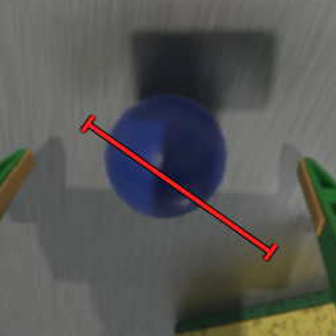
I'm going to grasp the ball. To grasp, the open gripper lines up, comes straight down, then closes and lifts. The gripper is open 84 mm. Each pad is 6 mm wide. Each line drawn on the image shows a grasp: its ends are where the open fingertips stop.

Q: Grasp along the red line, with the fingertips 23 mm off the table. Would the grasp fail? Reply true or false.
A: false
